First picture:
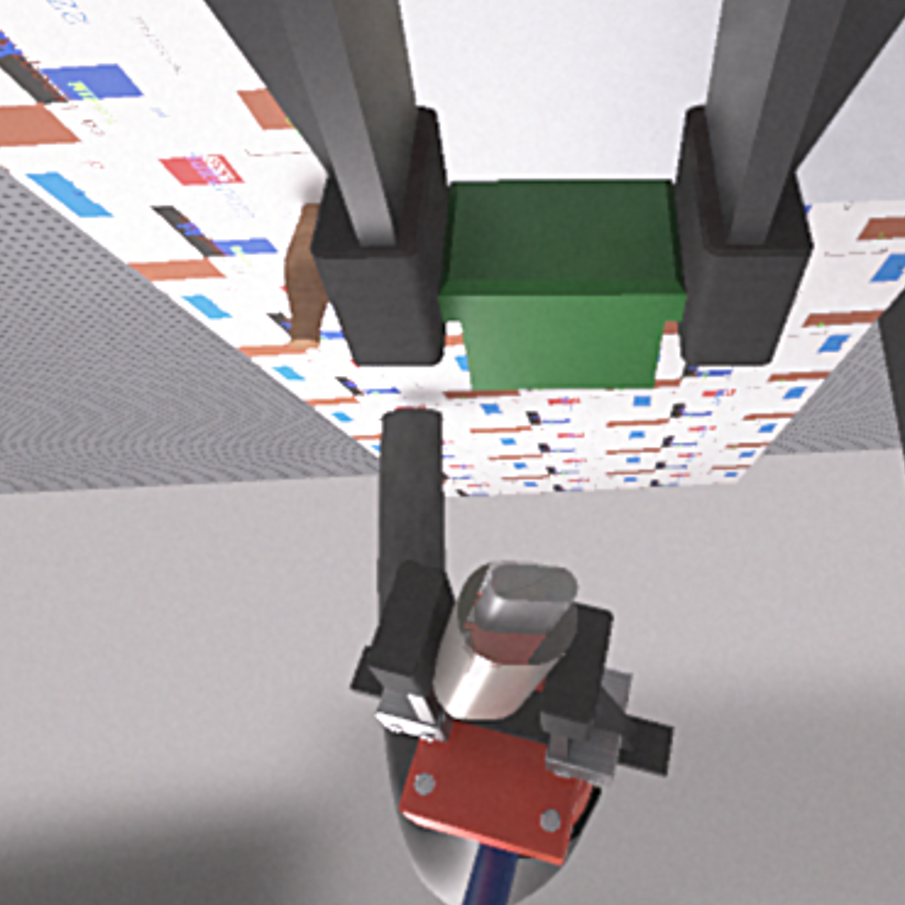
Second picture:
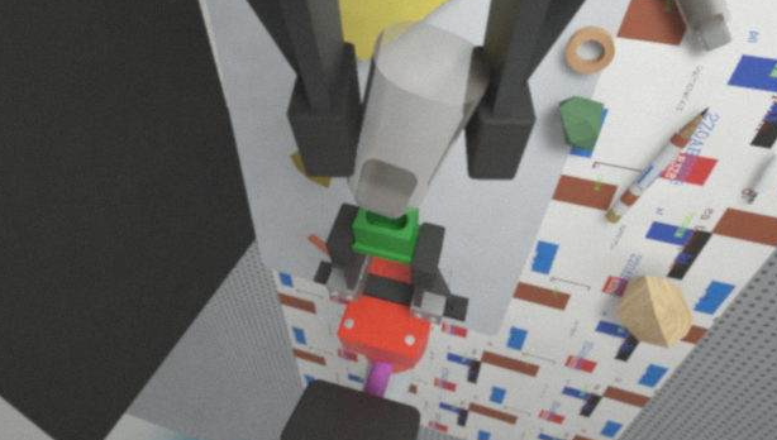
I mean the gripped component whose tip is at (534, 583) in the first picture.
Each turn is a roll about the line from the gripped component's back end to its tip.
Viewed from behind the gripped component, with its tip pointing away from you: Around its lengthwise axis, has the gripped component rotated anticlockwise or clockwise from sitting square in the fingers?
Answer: clockwise

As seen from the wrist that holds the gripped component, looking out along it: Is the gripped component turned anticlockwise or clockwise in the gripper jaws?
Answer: clockwise

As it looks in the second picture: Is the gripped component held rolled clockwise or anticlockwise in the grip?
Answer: clockwise
